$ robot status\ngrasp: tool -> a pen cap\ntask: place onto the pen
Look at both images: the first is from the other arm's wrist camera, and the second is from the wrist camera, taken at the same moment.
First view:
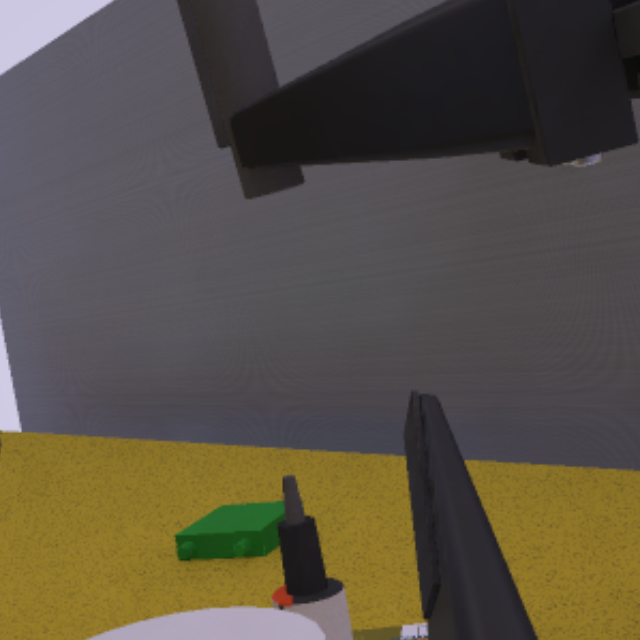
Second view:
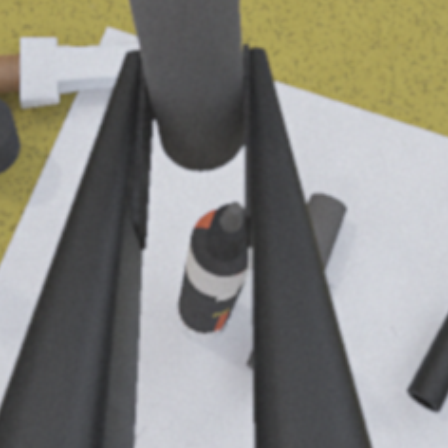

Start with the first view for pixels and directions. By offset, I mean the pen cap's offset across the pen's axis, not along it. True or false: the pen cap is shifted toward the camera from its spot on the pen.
True

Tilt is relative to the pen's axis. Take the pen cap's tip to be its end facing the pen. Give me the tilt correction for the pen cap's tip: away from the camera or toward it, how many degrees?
Toward the camera, 7°

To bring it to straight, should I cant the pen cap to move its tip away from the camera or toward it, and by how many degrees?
Tip toward the camera, 7°

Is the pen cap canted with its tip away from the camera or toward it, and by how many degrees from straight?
Tip away from the camera, 7°

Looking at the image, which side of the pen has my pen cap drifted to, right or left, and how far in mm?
Right, 7.4 mm

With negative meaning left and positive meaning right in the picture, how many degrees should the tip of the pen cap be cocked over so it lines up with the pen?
-6°

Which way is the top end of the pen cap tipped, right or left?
It's tipped left.
